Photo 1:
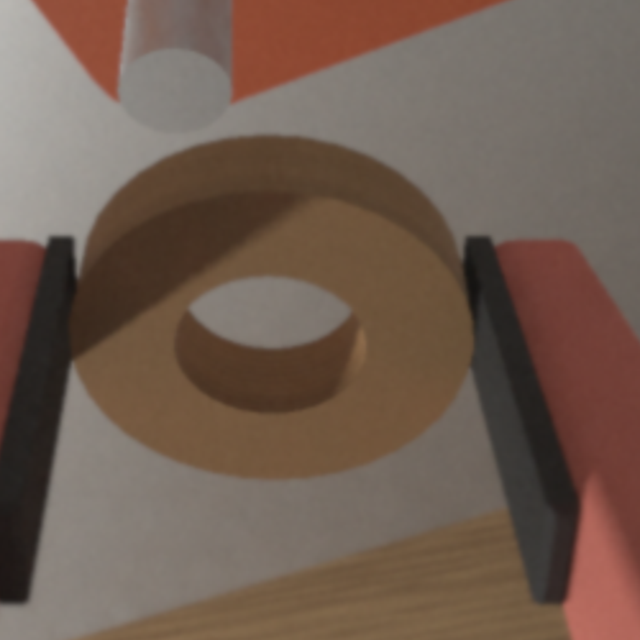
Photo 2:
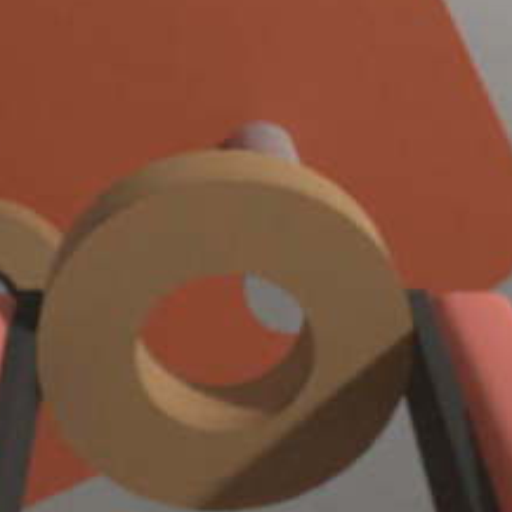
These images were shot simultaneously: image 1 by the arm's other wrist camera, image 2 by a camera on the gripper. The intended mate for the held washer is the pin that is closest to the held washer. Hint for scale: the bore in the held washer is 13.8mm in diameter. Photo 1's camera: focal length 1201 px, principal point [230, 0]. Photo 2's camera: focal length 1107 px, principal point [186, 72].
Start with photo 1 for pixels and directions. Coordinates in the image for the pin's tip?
[174, 92]

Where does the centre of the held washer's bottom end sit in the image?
[270, 283]

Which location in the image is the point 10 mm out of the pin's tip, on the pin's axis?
[170, 177]

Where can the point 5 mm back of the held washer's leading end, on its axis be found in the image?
[269, 332]

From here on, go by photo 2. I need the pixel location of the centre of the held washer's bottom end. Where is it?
[220, 312]

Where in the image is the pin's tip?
[294, 286]

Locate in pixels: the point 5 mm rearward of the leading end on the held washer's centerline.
[224, 344]

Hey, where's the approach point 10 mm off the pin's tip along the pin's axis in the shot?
[305, 328]

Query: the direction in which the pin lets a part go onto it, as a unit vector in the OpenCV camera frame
[0.00, -0.18, 0.98]

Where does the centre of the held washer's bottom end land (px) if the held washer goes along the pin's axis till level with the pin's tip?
[215, 243]

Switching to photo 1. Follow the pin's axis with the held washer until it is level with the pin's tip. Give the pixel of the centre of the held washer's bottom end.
[265, 129]

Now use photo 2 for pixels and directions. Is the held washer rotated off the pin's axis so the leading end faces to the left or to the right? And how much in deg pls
1° left

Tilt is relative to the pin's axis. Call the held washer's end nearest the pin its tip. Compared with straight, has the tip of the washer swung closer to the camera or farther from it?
closer

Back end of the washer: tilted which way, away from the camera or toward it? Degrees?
Away from the camera, 7°

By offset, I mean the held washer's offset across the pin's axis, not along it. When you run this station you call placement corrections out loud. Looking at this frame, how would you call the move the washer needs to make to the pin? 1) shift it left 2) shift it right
2

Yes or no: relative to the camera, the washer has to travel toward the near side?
No

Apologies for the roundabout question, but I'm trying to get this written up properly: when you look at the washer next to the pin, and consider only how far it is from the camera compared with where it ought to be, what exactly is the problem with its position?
It's too close to the camera
